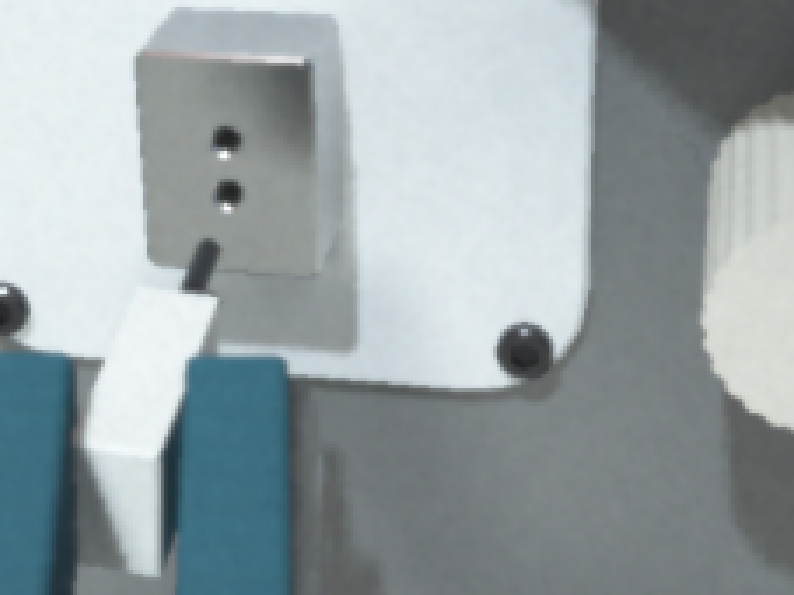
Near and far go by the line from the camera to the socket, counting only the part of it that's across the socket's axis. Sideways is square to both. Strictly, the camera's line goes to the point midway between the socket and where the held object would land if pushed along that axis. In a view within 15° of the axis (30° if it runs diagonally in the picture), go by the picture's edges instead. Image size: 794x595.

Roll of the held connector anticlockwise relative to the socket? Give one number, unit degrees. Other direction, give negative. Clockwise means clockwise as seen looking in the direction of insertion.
-5
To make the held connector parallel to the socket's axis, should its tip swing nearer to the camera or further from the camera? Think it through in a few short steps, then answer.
If it were straight, the held connector would be seen about 32° from end-on
It's seen about 37° from end-on
Its back end leans 37 - 32 = 5° further from the camera, so its tip points nearer to the camera
Answer: Further
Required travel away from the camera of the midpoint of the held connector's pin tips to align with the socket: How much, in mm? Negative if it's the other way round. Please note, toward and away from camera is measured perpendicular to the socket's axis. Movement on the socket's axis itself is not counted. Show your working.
Tip at (209, 275), socket at (227, 167)
Gap along the axis ≈ 15.5 mm
Pushed straight in, it lands at (253, 192)
Its miss has a component of 8.9 px further from the camera
Scale that way ≈ 10.13 px/mm
Offset = 8.9 / 10.13 = 0.9 mm
Answer: -0.9
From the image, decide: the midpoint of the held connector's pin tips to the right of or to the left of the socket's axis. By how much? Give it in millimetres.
3.0 mm right
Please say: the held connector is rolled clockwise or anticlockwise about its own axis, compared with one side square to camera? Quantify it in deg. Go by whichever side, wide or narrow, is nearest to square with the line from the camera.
17° anticlockwise
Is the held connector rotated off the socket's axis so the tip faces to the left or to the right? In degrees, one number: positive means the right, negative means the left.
-4
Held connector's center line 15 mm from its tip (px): (164, 390)
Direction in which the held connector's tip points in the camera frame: [0.20, -0.49, 0.85]
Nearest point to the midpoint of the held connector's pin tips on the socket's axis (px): (180, 248)
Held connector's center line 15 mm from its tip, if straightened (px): (158, 370)
